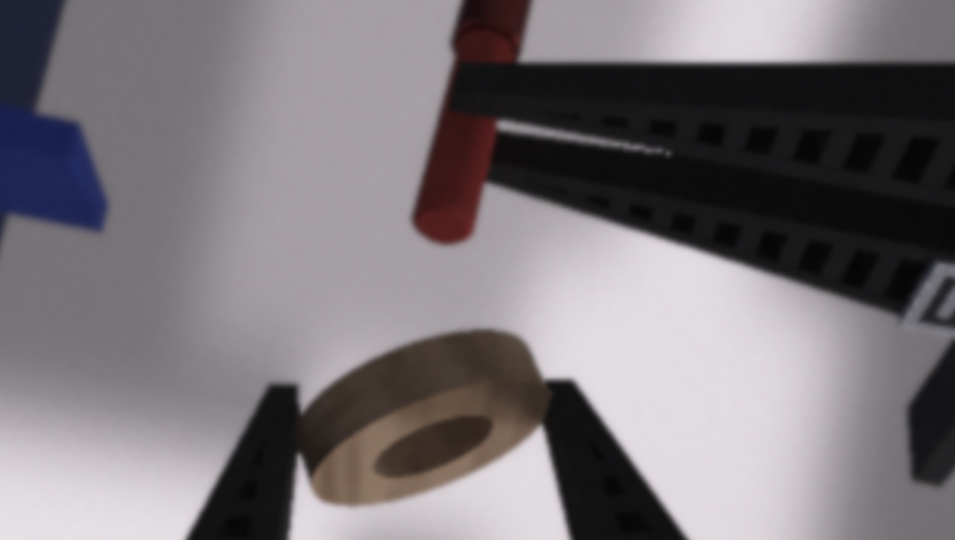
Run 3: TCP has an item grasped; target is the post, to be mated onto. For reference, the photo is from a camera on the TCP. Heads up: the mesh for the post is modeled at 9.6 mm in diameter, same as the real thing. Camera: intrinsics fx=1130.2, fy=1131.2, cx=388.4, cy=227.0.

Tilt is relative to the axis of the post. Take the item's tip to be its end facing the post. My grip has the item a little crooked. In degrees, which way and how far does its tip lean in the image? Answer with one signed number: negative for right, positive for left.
32°

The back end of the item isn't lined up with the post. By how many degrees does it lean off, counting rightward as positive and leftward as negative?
+32°

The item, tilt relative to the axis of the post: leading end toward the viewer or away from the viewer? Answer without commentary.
toward

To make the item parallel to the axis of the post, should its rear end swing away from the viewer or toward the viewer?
toward
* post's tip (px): (441, 228)
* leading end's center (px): (413, 396)
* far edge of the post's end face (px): (437, 244)
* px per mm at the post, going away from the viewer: 4.3
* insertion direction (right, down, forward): [0.21, -0.75, 0.63]
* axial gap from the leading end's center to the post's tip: 28.3 mm
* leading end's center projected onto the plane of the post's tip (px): (451, 236)
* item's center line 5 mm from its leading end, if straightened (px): (406, 428)
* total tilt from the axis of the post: 32°
